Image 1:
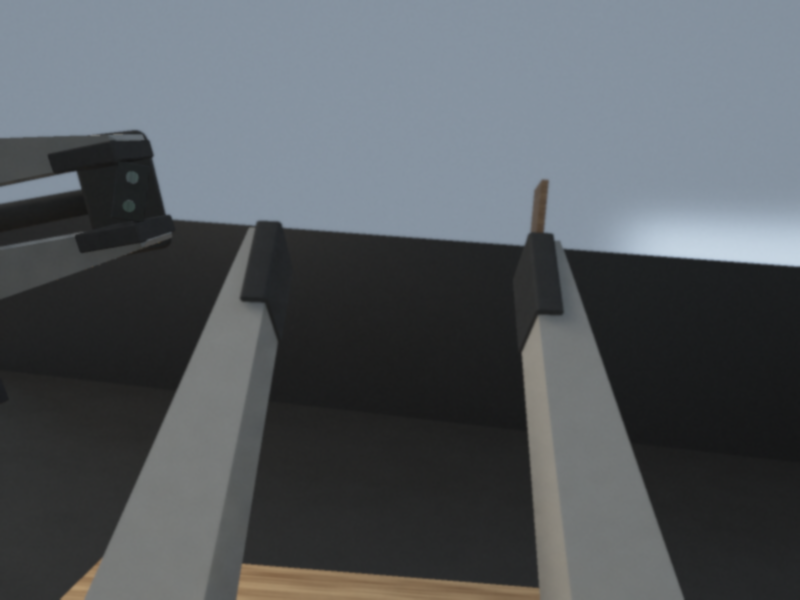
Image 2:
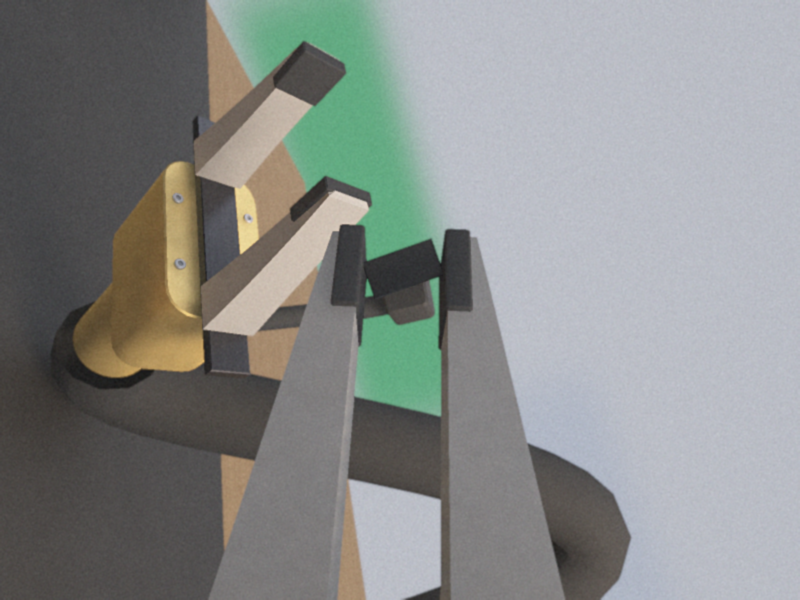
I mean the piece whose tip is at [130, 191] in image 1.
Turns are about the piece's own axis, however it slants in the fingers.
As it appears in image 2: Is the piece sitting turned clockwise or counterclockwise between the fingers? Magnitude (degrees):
counterclockwise, 22°
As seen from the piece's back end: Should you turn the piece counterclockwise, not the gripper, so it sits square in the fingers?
no
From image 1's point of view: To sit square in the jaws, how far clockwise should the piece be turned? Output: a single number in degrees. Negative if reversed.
-22
